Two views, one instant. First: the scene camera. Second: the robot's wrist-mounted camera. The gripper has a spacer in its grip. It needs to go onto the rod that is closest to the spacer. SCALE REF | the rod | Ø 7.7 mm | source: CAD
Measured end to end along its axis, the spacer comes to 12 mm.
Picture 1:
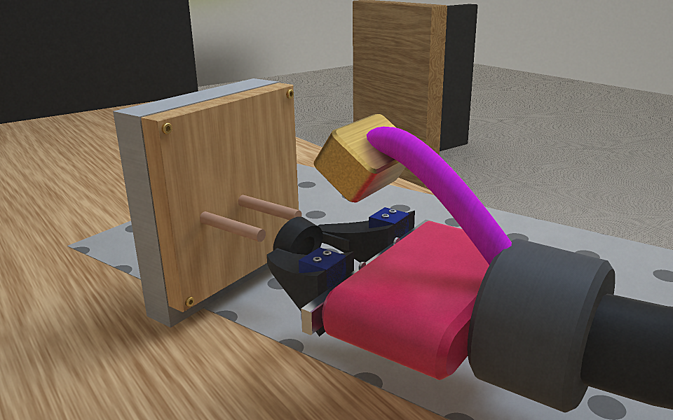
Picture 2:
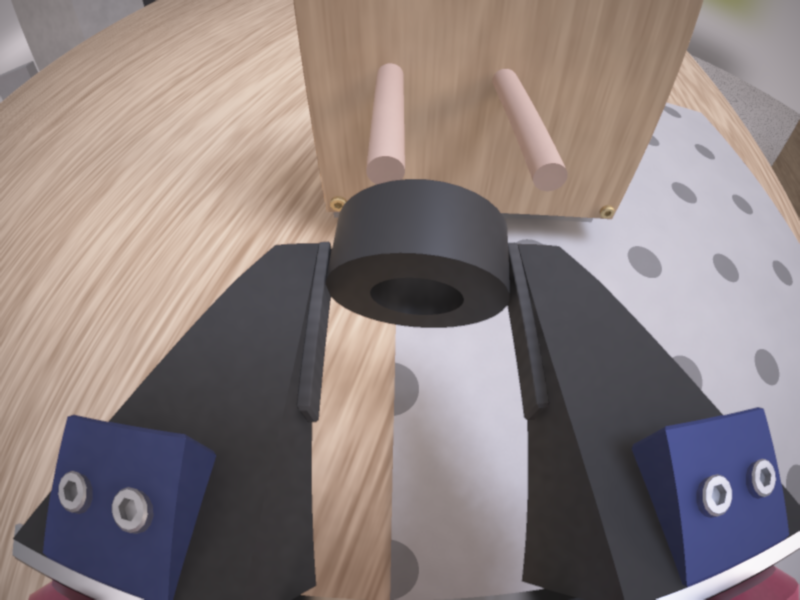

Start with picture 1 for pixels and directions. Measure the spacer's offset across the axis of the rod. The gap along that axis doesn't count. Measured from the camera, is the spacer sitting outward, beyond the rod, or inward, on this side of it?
Outward

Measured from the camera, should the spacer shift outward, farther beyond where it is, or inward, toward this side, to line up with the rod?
Inward

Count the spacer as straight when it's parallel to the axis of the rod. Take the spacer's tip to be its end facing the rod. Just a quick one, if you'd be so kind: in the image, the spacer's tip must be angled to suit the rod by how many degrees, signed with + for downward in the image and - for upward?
+13°

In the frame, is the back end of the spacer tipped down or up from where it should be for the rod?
down

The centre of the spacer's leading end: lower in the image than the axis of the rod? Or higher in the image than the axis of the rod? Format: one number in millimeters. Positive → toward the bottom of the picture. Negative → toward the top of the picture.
-3.6

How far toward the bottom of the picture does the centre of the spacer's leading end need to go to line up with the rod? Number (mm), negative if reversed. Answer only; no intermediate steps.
3.6
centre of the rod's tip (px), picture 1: (261, 235)
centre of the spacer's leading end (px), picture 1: (290, 238)
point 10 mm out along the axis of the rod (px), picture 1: (274, 239)
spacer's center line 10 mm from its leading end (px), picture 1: (302, 246)
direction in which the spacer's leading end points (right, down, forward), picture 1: [-0.74, -0.43, 0.51]
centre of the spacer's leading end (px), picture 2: (422, 232)
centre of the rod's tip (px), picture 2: (385, 171)
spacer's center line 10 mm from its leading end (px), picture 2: (417, 285)
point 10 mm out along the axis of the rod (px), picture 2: (384, 204)
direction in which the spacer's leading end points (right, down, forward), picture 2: [0.09, -0.92, 0.38]
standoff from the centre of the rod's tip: 17.0 mm
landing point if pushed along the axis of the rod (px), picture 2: (418, 171)
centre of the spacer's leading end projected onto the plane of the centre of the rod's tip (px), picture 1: (268, 231)
